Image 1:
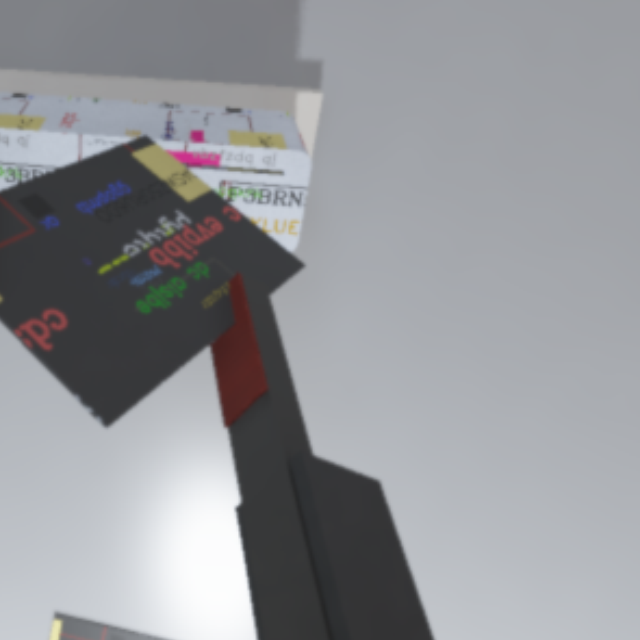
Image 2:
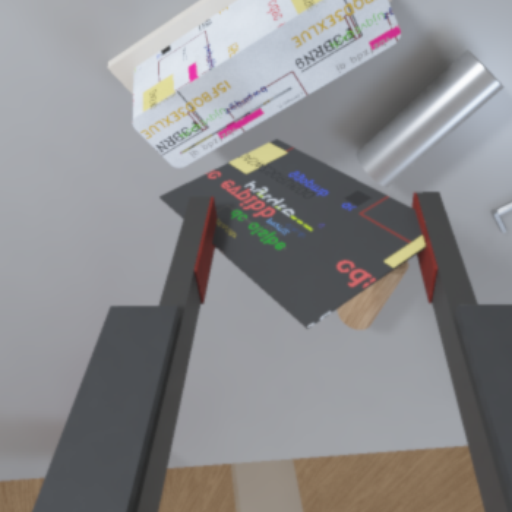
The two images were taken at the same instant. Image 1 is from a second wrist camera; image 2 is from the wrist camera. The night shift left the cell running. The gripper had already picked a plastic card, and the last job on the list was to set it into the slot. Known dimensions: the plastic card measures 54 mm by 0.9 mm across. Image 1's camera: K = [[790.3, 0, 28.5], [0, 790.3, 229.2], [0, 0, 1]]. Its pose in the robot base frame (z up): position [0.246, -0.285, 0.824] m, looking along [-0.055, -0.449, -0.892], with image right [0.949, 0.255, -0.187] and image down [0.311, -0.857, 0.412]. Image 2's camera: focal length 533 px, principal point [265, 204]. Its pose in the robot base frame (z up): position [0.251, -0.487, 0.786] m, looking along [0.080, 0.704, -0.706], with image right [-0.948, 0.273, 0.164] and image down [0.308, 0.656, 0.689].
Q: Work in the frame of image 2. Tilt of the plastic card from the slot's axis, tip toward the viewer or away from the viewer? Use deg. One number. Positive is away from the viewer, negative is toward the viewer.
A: 12
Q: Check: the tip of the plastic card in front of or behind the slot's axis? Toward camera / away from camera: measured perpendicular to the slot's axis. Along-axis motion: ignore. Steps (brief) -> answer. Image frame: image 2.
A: Image 2: tip at [221, 166], slot at [234, 121]
Image 1: tip at [222, 197], slot at [187, 165]
Let g be the gap along the axis, d the offset away from image 2's camera, and s the offset to the right in image 2
s ≈ -8.4 mm
In image 2 it looks 15.8 mm out along the axis: 0.58 g + 0.81 d + 0.03 s = 15.8
In image 1 it looks 8.3 mm out along the axis: 0.34 g - 0.82 d - 0.45 s = 8.3
Solving: g = 22.4 mm, d = 3.8 mm
Answer: Behind
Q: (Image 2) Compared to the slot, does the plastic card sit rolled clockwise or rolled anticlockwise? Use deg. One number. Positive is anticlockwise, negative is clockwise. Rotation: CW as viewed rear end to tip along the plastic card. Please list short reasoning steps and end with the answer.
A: Across its tip, its midline runs from [162, 195] to [274, 141]
Matched to the slot, that would run from [175, 216] to [265, 119]
So it's rolled about 25° clockwise
Answer: -25
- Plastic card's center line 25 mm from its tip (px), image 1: [172, 225]
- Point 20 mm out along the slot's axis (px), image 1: [186, 191]
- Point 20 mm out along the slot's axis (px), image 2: [240, 151]
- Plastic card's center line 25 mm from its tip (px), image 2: [257, 191]
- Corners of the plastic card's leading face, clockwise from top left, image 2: [162, 194], [274, 140], [274, 141], [162, 196]
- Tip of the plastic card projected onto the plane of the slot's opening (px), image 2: [215, 132]
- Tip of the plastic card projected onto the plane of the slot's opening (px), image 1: [219, 168]
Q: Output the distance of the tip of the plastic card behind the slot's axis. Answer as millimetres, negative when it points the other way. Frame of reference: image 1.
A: 1.4
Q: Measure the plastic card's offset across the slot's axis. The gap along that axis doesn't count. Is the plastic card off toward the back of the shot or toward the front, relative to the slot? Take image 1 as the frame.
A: Toward the back
